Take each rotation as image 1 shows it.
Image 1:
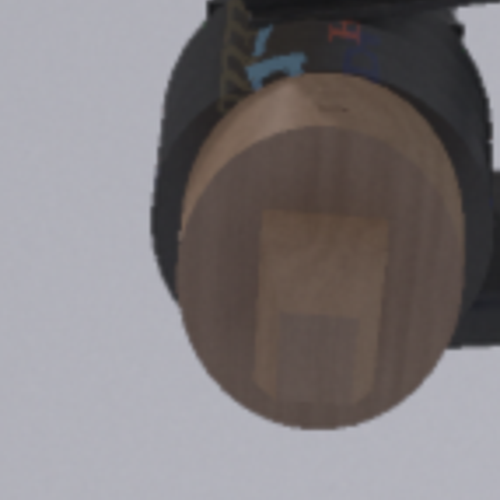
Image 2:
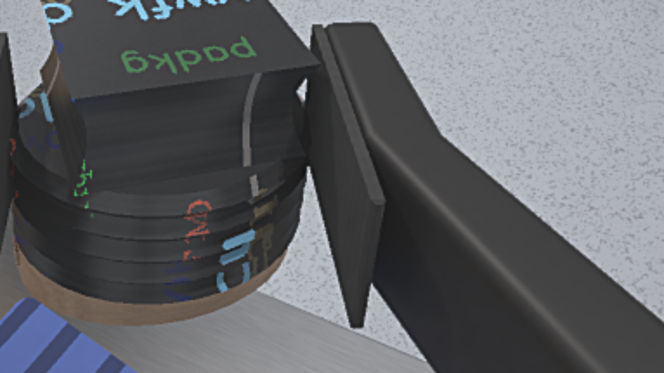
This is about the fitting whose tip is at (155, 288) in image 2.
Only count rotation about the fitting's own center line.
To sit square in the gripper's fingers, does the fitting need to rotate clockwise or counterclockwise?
Counterclockwise
